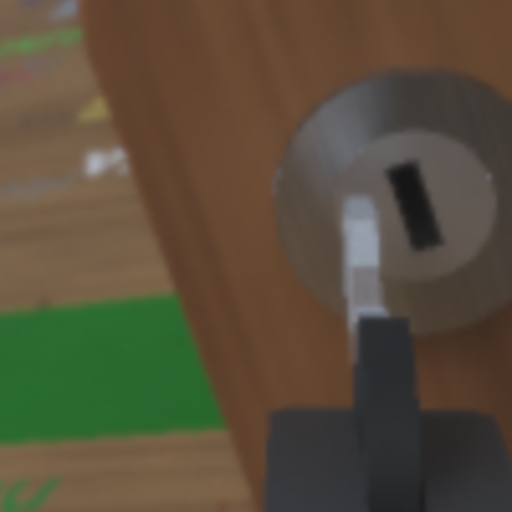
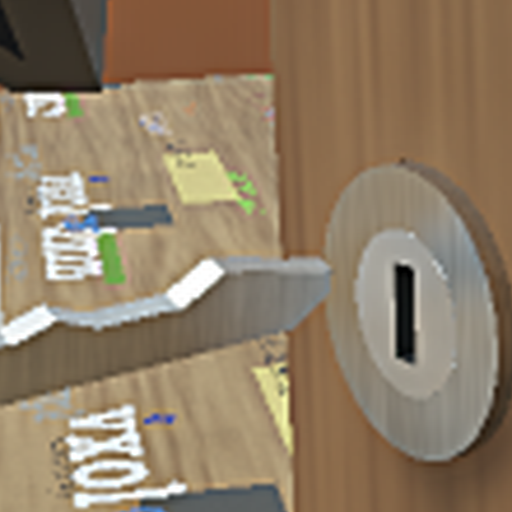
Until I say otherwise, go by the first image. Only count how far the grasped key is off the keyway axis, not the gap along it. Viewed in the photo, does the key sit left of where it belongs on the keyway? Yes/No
Yes
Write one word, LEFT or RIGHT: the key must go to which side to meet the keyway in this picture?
RIGHT
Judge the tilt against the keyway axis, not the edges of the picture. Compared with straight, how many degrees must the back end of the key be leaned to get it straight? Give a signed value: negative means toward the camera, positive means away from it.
-3°
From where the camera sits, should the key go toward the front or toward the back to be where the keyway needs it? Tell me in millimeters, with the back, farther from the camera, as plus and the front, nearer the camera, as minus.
+2 mm
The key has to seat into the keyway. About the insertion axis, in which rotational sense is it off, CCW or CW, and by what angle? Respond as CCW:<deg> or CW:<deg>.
CW:19
